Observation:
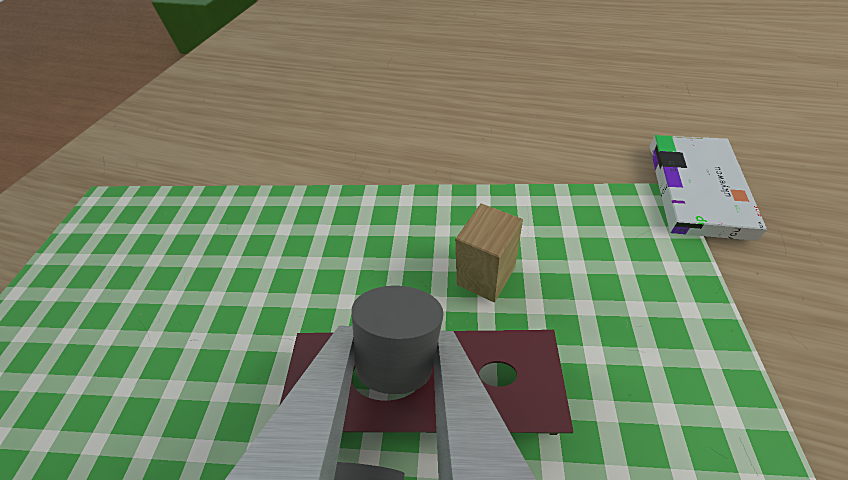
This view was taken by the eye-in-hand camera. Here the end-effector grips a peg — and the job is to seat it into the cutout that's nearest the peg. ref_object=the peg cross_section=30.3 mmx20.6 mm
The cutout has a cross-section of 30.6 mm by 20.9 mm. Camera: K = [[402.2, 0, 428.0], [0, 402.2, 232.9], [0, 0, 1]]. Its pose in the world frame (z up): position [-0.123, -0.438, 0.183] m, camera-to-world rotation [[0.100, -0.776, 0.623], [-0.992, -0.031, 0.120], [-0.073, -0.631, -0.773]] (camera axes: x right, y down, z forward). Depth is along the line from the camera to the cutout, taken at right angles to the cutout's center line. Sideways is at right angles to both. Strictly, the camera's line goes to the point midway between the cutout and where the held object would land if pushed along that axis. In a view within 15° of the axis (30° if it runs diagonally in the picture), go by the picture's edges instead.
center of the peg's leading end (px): [394, 368]
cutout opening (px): [387, 374]
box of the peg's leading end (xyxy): [356, 345, 431, 394]
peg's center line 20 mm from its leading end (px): [395, 343]
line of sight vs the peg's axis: 26.1 degrees
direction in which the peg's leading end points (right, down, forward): [-0.09, 0.70, 0.71]
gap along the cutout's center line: 5.2 mm
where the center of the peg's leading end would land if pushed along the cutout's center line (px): [395, 373]
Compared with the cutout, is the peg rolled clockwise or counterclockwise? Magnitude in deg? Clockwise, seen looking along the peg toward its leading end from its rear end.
1.1 degrees counterclockwise
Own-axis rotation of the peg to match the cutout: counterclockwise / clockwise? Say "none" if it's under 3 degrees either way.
none
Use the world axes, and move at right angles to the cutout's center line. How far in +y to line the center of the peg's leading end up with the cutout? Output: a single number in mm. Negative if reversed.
3.3
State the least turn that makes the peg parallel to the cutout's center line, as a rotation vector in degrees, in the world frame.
[-9, -6, 0]
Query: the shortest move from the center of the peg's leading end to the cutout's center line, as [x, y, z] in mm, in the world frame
[-0.6, 3.3, 0.0]
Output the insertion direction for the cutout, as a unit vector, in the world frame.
[0.00, 0.00, -1.00]
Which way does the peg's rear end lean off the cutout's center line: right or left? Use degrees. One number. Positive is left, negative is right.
-10.9
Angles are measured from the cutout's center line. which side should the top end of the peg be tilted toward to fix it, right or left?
left
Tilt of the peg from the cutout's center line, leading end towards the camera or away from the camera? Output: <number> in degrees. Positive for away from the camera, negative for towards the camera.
-1.2
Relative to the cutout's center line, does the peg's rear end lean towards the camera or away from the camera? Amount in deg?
1.2 degrees away
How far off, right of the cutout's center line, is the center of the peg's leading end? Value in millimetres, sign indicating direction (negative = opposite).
3.2
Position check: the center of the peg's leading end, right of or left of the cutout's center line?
right
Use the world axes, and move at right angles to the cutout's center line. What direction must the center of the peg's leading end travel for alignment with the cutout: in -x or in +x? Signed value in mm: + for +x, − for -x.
-0.6
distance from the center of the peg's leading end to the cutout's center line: 3.4 mm
